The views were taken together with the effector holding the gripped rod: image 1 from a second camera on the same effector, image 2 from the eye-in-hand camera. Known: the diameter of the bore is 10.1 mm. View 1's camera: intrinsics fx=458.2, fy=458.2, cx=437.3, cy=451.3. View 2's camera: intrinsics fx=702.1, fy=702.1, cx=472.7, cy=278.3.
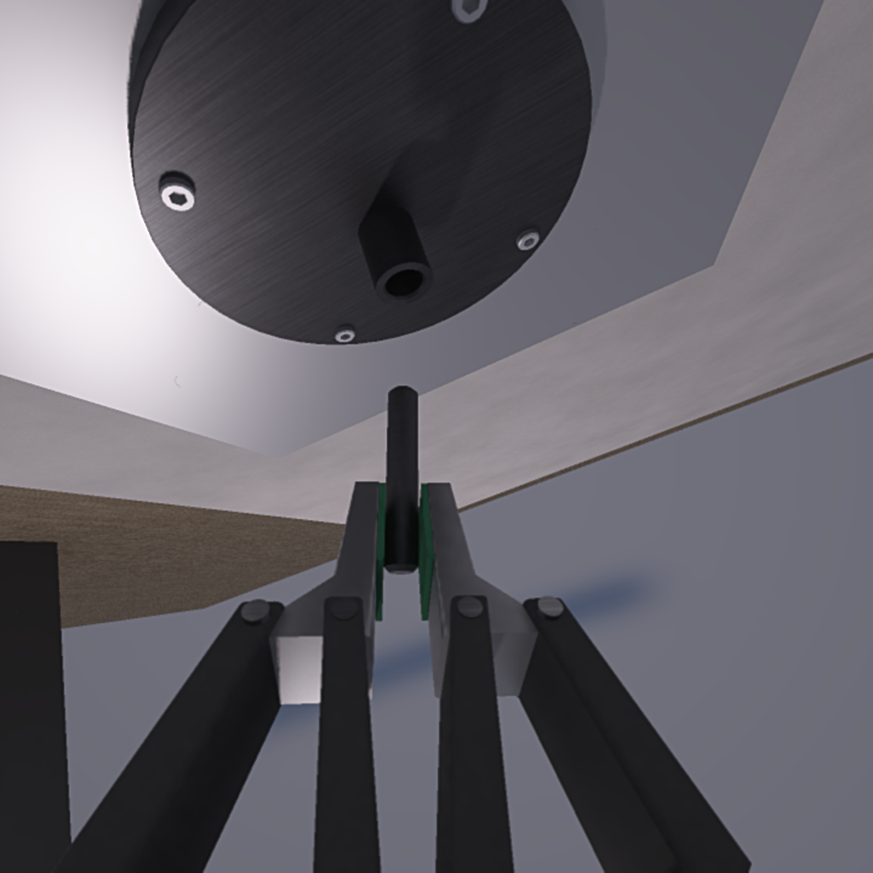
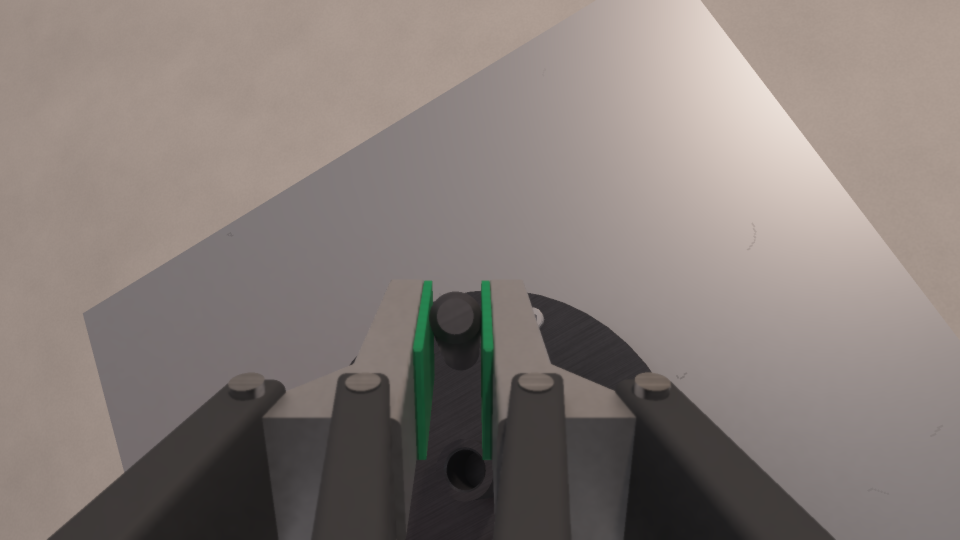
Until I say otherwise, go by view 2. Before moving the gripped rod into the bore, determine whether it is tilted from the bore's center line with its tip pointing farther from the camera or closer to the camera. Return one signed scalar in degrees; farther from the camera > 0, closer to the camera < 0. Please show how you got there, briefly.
Tip at [460, 352]
50 mm back along its center line: [455, 319]
If it were straight, that would be at [377, 310]
The difference has a component of 74.2 px closer to the camera
At about 5.21 px/mm, that's 74.2 / 5.21 = 14.2 mm
Its tail end leans asin(14.2 / 50) = 16° that way, so its tip points farther from the camera
Final answer: 16
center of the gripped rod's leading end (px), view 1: [403, 390]
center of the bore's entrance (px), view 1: [404, 285]
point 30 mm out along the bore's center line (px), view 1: [439, 385]
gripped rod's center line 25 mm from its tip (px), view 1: [402, 467]
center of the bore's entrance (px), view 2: [464, 469]
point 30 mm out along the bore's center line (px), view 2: [423, 470]
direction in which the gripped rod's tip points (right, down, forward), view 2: [0.00, 0.22, 0.98]
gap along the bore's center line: 15.4 mm
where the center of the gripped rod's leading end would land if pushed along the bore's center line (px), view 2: [478, 361]
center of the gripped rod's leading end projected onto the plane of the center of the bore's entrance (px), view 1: [389, 348]
